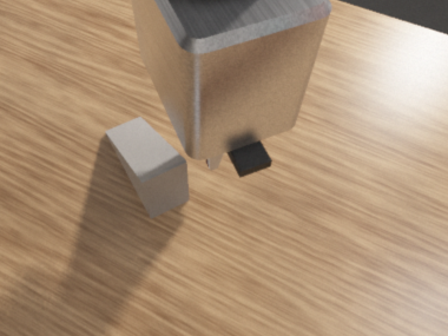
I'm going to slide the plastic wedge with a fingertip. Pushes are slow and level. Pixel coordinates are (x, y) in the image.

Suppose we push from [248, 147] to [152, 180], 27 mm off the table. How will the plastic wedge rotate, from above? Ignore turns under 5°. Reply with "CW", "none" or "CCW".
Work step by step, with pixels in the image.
In the image, it goes mostly left.
The center of mass is at [149, 165]. Projected to the push's height, it's at [147, 155].
The push's line passes below the center of mass.
Pushing left, below the center of mass, turns it clockwise.
Answer: CW
